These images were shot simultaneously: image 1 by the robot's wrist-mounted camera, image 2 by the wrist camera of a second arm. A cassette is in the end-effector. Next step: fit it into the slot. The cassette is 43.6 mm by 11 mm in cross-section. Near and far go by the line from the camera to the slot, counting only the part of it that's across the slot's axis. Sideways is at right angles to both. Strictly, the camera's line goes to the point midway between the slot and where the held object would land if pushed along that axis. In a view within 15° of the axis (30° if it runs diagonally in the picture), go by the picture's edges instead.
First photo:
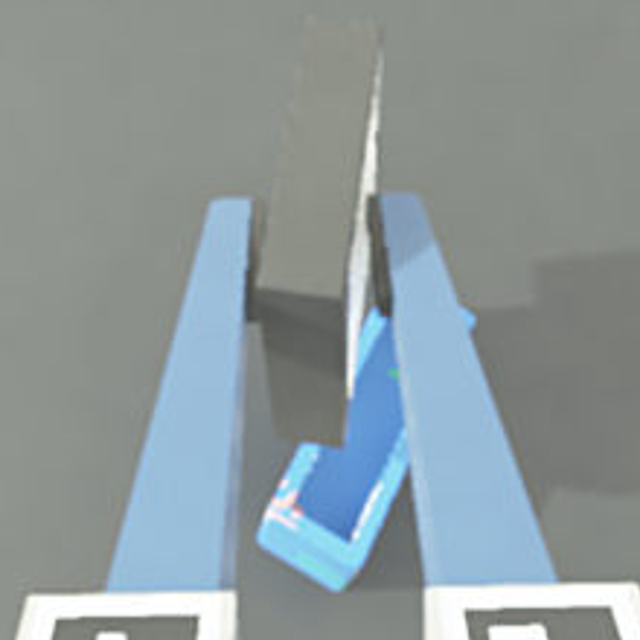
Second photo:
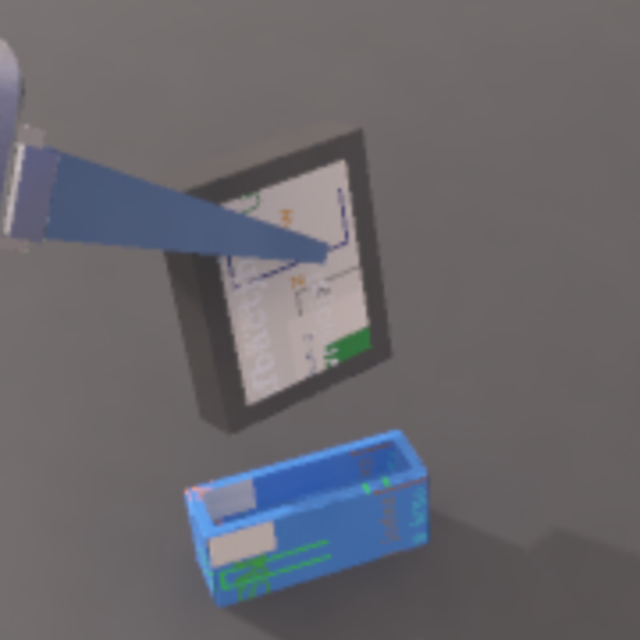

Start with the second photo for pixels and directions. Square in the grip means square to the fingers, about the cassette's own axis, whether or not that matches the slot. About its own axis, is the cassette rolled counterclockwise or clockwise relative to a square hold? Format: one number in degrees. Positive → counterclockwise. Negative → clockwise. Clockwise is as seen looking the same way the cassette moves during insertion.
-10
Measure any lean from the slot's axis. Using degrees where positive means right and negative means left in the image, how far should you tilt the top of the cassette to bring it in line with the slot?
3°
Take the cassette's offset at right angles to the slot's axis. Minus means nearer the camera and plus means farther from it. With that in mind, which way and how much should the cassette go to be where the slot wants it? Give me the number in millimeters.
-14.9 mm
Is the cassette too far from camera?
Yes
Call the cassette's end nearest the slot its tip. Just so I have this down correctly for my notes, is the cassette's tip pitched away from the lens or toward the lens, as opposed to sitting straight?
Toward
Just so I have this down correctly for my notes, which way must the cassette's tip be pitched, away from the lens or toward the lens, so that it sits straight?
Away
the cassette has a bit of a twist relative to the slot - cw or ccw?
ccw
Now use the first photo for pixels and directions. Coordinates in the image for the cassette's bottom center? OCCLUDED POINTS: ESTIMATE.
(328, 317)
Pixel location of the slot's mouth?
(378, 408)
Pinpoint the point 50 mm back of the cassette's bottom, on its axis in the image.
(324, 153)
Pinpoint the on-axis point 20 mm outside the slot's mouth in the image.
(400, 369)
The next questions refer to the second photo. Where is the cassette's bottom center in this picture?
(299, 388)
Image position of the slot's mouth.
(306, 480)
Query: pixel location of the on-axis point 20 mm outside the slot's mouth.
(298, 406)
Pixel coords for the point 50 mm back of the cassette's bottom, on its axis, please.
(260, 164)
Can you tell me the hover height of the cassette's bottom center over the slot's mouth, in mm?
13.6 mm
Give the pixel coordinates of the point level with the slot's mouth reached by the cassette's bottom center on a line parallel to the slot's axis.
(305, 437)
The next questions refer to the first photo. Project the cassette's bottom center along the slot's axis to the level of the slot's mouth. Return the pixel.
(317, 346)
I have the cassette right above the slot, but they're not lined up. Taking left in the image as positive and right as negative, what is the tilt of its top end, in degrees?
10°
